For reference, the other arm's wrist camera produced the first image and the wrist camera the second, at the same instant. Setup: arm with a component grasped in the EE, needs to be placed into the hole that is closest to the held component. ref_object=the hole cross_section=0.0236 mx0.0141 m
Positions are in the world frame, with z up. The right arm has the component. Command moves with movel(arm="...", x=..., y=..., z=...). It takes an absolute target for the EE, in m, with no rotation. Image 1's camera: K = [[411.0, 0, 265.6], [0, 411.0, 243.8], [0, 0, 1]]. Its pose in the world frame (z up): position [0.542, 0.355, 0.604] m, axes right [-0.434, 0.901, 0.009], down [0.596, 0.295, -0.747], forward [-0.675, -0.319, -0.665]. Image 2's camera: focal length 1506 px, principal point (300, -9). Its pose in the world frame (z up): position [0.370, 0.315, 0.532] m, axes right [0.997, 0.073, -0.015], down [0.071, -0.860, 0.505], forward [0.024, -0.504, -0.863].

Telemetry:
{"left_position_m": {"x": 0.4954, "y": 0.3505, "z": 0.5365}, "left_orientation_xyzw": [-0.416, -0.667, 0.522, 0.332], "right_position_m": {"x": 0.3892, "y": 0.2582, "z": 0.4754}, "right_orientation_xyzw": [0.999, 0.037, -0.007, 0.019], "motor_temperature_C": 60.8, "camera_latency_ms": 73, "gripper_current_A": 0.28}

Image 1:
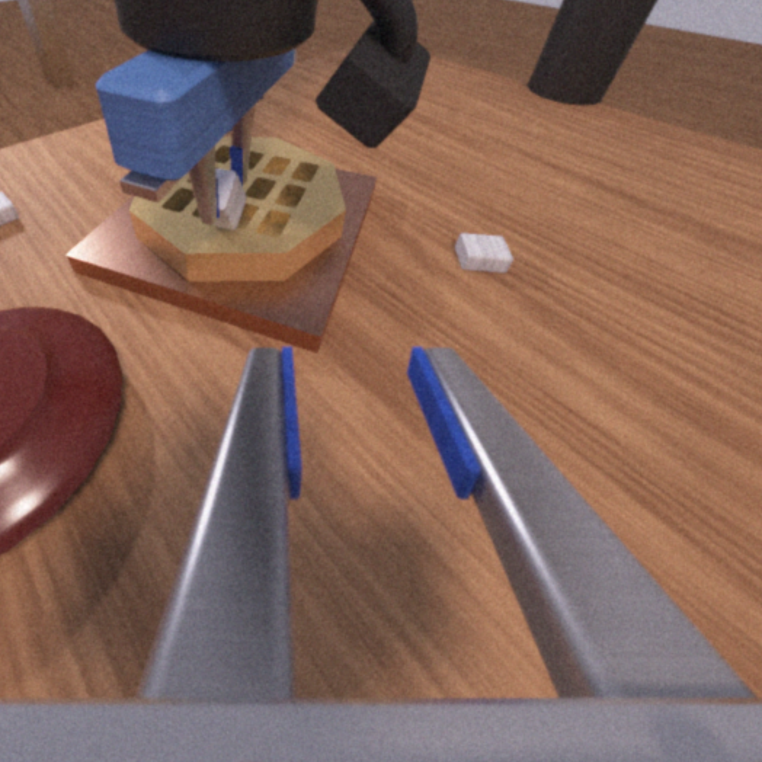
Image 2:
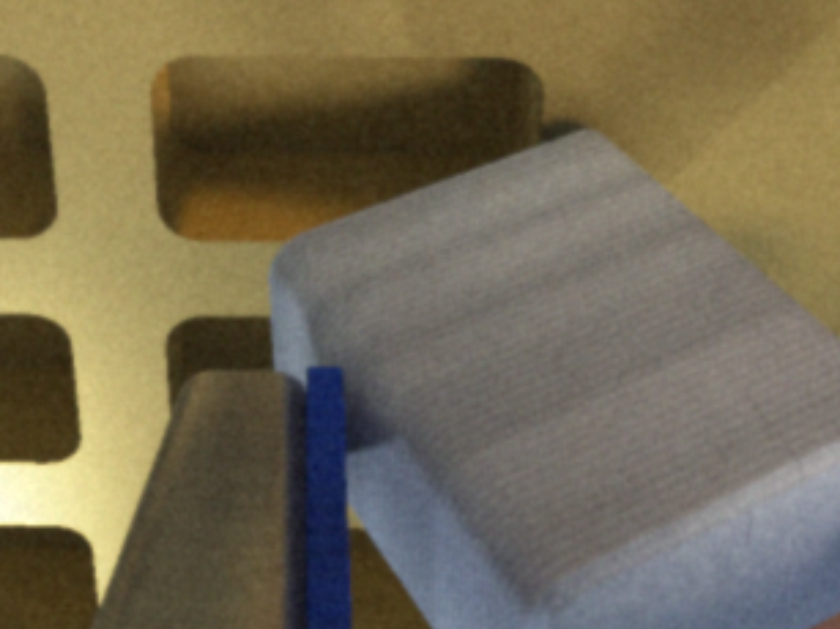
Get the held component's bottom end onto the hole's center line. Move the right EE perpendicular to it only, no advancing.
movel(arm="right", x=0.3834, y=0.2615, z=0.4754)
